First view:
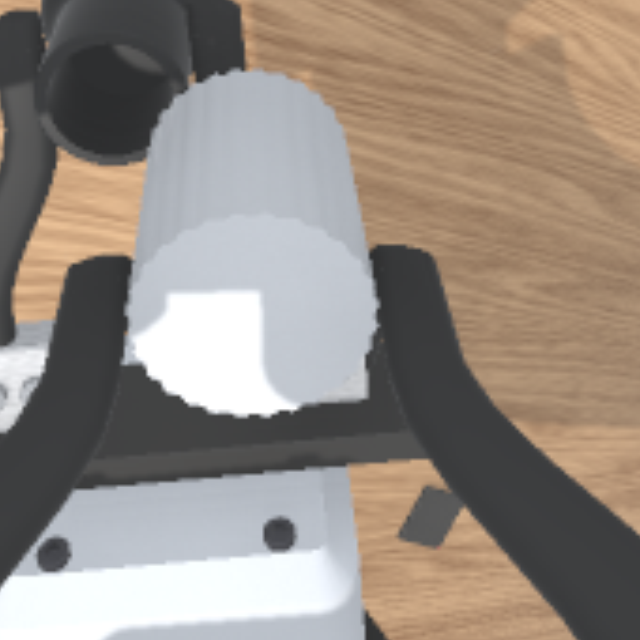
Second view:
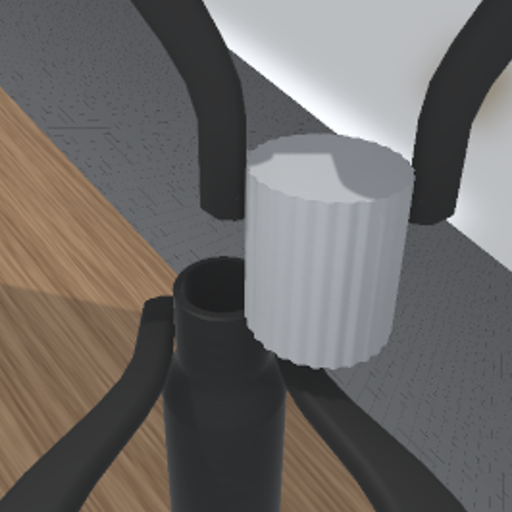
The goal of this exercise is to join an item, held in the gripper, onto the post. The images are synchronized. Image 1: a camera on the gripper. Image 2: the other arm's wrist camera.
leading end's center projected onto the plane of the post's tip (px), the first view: (248, 153)
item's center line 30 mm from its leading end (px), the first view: (252, 309)
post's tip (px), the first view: (110, 101)
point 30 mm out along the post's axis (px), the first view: (79, 242)
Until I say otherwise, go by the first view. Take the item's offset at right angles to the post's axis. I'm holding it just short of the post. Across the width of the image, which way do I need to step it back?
To the left.
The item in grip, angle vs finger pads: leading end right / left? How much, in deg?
0°
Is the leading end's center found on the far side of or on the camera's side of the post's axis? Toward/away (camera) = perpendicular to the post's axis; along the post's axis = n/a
far side
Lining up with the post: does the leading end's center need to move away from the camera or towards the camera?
towards
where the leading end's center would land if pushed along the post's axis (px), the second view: (316, 316)
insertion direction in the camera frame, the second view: [0.01, 0.92, 0.39]
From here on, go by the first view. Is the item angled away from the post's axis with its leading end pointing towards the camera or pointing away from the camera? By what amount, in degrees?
0°
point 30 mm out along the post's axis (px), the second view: (221, 153)
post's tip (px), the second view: (223, 284)
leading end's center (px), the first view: (248, 157)
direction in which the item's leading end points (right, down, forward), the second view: [0.01, 0.92, 0.39]
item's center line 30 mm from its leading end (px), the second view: (327, 171)
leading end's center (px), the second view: (316, 312)
